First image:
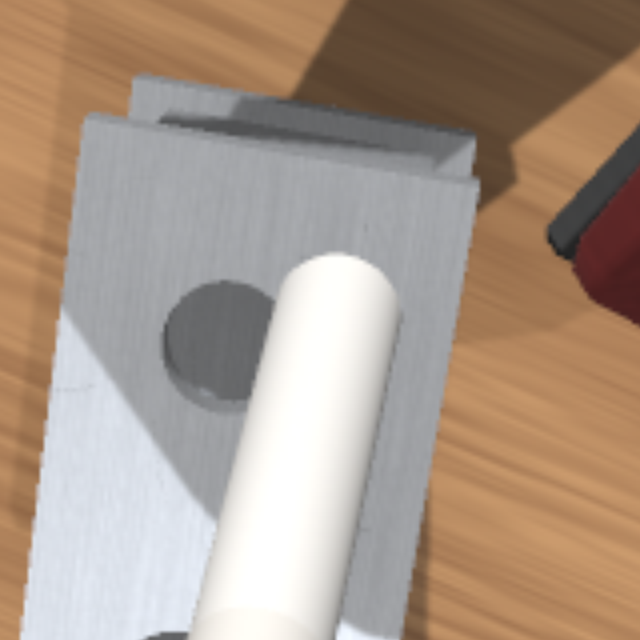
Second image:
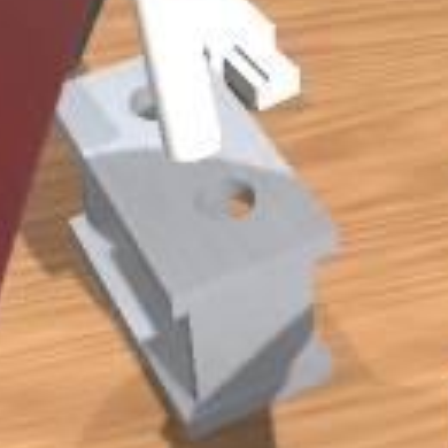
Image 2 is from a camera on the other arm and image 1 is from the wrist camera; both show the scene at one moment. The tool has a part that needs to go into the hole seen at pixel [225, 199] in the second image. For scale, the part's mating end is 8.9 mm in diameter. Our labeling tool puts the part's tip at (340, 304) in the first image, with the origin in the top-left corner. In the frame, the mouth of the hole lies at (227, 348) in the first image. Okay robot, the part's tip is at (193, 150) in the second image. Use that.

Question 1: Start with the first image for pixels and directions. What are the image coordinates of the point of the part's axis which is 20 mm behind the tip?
(301, 472)
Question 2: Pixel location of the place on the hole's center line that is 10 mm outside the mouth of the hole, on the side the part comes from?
(217, 371)
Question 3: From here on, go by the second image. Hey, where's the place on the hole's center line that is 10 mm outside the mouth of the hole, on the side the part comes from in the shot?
(222, 157)
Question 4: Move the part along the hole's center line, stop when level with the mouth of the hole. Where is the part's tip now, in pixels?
(202, 250)
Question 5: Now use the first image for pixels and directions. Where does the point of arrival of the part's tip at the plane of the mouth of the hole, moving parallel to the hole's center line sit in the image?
(351, 257)
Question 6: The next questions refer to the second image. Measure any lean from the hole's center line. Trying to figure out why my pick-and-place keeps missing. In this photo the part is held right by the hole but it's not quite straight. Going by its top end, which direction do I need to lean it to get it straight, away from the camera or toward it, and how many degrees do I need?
Toward the camera, 22.9°
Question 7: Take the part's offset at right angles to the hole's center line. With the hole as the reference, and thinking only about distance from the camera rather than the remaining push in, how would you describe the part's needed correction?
Further from the camera
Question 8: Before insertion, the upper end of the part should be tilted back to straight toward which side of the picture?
Right
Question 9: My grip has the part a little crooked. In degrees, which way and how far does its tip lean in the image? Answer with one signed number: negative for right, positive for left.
-7.7°
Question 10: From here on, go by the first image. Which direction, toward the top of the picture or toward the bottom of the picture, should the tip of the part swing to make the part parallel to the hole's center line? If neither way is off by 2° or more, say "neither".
down
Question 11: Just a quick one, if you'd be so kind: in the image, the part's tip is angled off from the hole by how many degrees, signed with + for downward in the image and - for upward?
-23.4°
